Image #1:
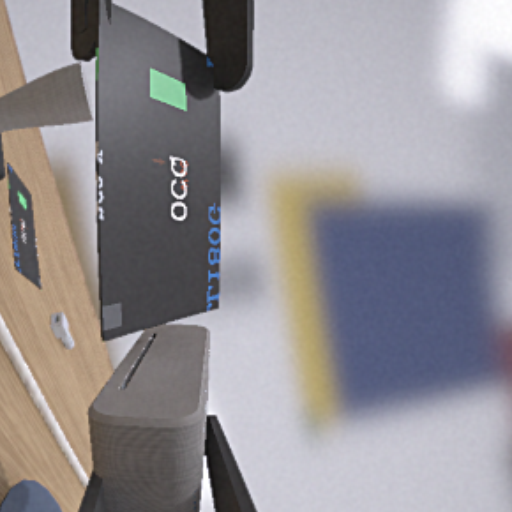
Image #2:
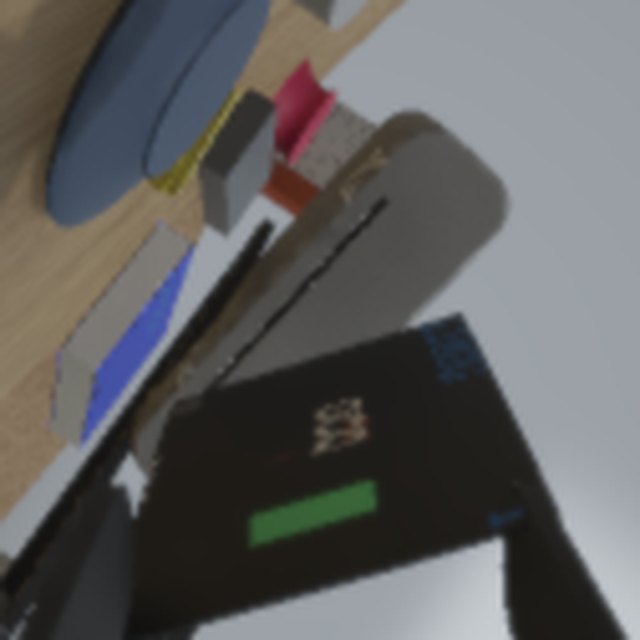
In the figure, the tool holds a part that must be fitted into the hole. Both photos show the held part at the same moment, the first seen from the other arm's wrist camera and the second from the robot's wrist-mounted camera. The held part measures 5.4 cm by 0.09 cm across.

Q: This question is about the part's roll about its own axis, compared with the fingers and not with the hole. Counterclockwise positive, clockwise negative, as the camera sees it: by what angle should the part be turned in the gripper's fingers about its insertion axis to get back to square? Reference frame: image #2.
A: -18°

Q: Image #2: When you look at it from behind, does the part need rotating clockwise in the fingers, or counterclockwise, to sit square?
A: clockwise

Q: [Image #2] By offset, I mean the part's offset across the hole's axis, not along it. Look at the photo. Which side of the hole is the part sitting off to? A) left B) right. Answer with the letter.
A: B

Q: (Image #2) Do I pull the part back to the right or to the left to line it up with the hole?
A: left

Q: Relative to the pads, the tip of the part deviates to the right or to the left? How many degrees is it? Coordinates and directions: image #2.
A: 0°

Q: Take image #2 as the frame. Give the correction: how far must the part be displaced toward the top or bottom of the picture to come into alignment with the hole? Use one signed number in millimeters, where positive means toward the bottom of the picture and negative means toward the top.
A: -6 mm

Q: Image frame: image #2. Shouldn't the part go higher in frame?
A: Yes

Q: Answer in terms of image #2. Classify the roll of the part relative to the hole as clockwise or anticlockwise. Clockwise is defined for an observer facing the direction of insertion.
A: clockwise

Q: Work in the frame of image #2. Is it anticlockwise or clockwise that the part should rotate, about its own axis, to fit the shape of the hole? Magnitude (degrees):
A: anticlockwise, 30°

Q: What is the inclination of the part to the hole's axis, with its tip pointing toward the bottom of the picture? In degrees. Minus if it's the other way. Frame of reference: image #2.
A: 0

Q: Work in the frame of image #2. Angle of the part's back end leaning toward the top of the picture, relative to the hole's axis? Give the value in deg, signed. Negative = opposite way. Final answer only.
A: 0
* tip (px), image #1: (170, 321)
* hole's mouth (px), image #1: (142, 355)
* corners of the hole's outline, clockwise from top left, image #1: (153, 333), (156, 333), (125, 387), (119, 387)
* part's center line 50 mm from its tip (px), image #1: (169, 144)
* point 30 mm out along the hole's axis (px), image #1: (140, 253)
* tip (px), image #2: (315, 359)
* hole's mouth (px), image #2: (284, 308)
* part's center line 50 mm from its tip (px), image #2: (318, 464)
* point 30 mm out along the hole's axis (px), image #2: (280, 355)
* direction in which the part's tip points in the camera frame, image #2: [0.02, -0.36, 0.93]
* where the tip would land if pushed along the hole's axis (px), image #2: (315, 342)
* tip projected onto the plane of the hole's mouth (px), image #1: (170, 357)
